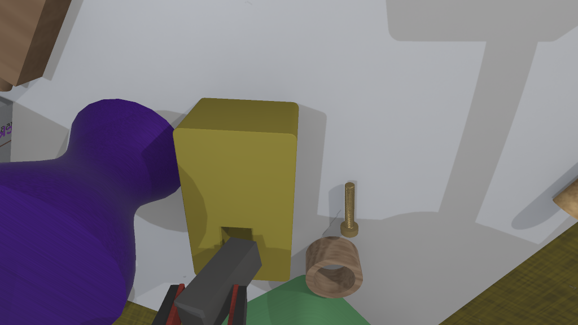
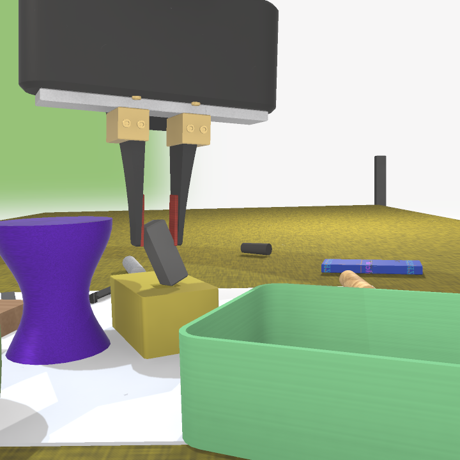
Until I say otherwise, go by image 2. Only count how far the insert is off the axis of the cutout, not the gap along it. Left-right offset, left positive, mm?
-5.8 mm

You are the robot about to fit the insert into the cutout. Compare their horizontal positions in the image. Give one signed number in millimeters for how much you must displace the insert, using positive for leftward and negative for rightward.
+5.8 mm

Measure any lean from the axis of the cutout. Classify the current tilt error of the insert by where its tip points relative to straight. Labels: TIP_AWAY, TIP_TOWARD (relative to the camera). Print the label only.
TIP_AWAY

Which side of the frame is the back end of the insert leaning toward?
Left

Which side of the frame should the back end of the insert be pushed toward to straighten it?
Right
